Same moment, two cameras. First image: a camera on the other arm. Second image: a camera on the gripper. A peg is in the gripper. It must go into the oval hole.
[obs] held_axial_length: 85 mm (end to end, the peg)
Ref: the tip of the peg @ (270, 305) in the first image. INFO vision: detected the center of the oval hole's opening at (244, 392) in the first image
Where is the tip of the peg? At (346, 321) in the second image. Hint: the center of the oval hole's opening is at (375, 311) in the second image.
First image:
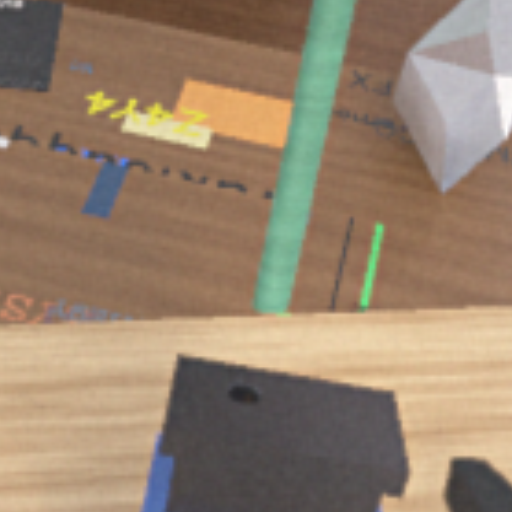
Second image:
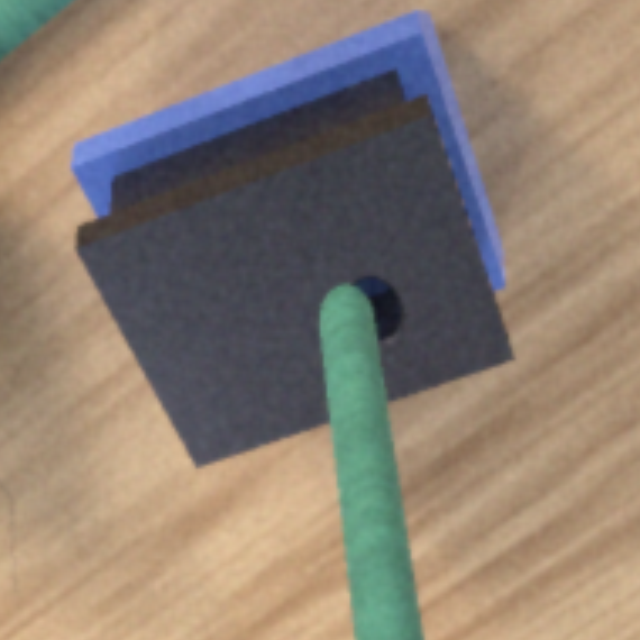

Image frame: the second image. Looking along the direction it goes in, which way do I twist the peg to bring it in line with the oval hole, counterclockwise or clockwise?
Twist it 19° counterclockwise.
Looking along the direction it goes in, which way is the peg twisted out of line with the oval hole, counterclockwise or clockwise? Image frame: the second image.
It's twisted 19° clockwise out of line.
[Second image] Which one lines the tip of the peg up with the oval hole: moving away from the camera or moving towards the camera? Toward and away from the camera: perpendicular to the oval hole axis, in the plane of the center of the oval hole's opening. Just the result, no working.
away
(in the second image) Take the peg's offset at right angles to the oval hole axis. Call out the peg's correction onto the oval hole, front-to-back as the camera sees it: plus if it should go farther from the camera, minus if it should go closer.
+15 mm
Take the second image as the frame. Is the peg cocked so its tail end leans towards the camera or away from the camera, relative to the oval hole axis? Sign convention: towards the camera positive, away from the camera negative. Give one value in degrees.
0
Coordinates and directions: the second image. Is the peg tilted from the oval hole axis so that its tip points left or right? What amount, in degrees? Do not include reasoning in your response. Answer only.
left, 1 degree
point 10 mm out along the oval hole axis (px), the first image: (253, 350)
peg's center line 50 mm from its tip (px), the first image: (329, 26)
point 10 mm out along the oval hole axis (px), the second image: (381, 351)
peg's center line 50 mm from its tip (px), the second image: (383, 596)
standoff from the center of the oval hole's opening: 26 mm
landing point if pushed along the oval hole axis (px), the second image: (334, 214)
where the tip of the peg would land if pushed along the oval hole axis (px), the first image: (243, 424)
